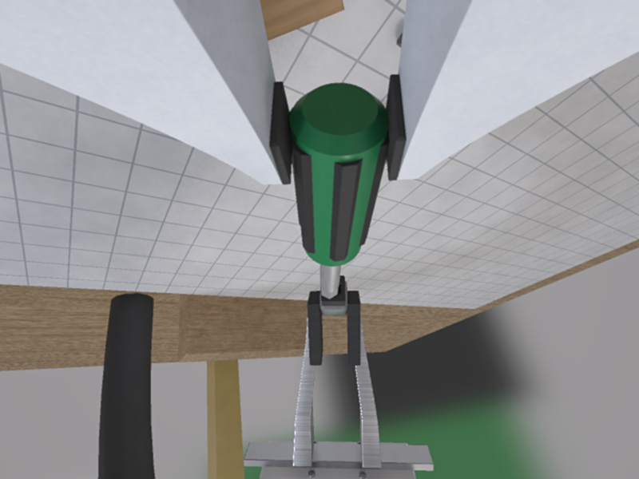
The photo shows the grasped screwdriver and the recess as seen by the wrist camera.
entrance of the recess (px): (333,288)
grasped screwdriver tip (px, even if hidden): (329,290)
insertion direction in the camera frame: [0.06, 0.40, 0.91]
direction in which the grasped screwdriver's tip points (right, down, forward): [0.00, 0.47, 0.88]
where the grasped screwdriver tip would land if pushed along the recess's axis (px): (329,295)
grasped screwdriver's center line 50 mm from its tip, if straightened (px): (324,256)
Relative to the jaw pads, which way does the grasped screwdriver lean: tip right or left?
left
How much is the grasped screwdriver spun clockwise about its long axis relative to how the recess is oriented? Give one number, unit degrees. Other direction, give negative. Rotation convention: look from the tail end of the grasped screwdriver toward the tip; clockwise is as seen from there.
-2.9
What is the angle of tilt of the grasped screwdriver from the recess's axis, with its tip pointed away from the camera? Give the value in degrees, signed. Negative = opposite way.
-4.2
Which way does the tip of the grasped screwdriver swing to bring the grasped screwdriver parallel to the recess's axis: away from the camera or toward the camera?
away
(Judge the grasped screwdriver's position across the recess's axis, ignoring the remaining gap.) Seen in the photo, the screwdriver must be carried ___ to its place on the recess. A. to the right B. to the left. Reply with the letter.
A
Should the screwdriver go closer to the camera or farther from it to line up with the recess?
Farther
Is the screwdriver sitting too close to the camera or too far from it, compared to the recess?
Too close
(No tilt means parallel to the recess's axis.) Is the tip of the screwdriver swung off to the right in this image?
No.
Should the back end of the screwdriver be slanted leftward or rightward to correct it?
It should be slanted leftward.
